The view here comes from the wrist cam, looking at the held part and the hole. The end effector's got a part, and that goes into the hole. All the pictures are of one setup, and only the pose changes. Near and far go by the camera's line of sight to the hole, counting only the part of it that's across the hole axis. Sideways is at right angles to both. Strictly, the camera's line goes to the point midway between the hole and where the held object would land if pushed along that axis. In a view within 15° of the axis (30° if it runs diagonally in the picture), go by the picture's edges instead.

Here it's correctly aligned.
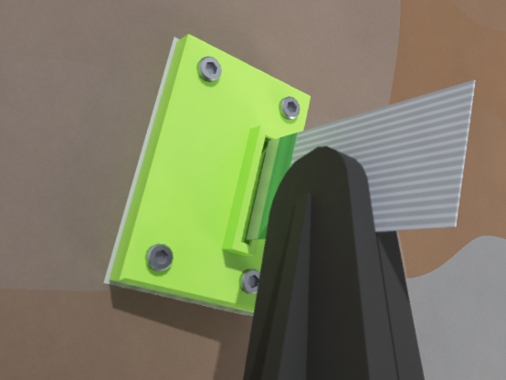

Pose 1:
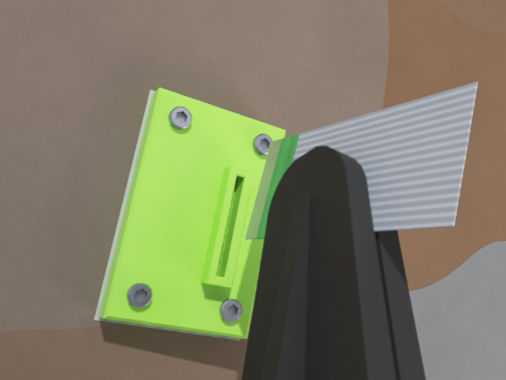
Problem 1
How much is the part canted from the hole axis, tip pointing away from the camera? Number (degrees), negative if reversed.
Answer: -7

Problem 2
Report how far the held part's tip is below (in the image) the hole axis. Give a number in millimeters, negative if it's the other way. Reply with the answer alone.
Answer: -5.9

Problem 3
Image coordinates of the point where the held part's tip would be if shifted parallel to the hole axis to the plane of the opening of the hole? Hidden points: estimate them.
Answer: [235, 196]

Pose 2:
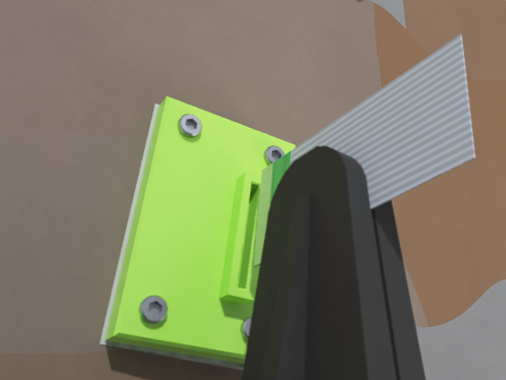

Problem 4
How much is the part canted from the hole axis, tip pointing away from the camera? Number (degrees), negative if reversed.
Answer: -7

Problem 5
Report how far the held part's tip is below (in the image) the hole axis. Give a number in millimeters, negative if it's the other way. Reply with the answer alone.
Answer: -1.9

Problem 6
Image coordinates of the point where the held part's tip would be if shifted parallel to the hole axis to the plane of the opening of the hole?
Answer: [250, 221]

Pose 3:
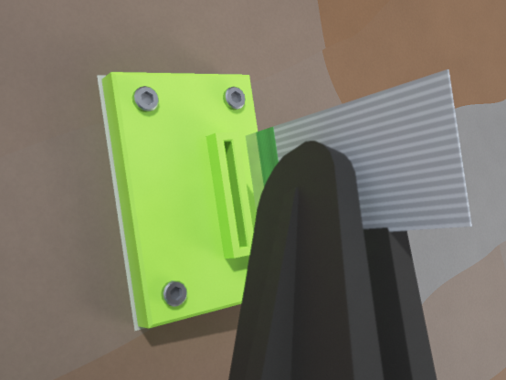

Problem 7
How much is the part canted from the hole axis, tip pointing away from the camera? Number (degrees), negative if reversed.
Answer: 0

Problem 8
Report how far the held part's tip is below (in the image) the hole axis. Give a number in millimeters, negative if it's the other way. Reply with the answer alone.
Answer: -0.6

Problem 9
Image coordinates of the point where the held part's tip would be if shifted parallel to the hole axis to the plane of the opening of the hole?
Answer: [237, 190]

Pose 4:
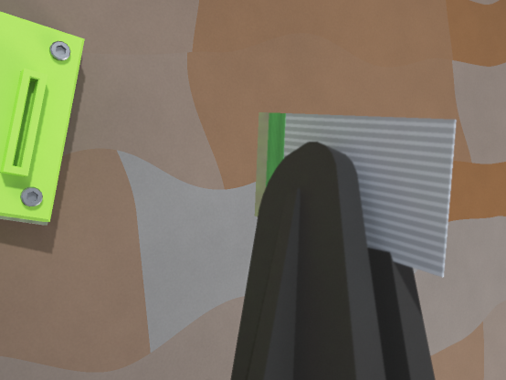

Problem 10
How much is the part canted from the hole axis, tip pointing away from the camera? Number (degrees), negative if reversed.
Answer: 5

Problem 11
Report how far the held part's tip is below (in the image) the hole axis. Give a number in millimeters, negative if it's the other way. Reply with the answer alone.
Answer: 23.2

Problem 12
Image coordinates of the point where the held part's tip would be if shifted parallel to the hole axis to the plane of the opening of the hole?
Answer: [151, 179]

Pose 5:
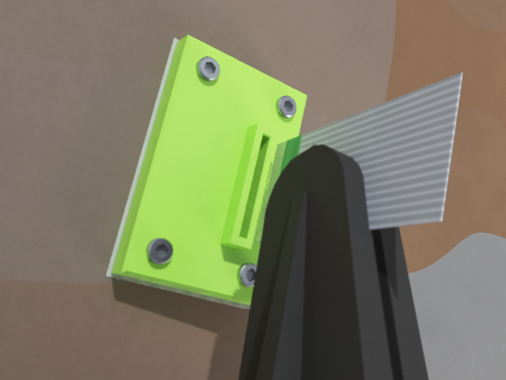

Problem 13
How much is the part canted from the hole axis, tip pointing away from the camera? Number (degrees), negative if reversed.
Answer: 5

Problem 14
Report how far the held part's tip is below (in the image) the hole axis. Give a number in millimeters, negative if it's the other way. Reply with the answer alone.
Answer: 1.8

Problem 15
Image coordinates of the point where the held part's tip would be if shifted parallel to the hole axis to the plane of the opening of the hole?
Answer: [258, 194]

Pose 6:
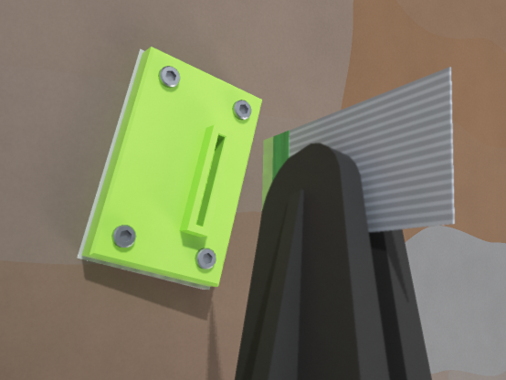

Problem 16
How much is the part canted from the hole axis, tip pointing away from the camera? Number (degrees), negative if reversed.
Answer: 4

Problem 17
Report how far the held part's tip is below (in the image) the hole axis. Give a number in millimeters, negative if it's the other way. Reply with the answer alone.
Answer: 4.6

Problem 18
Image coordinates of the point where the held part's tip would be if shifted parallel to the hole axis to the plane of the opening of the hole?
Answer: [208, 200]

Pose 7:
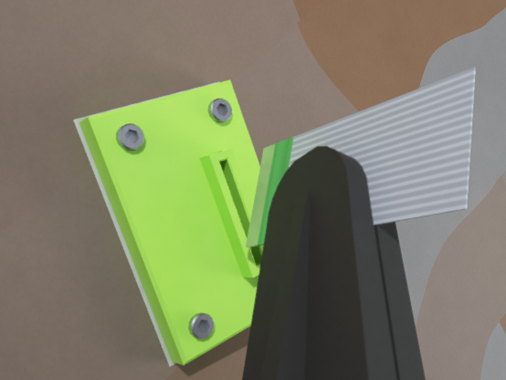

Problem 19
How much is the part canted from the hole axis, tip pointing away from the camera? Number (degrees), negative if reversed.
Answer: -3

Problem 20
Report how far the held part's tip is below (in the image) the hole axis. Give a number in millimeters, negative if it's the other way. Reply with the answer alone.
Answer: -2.8

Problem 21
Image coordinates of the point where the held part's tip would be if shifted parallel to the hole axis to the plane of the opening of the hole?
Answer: [247, 197]
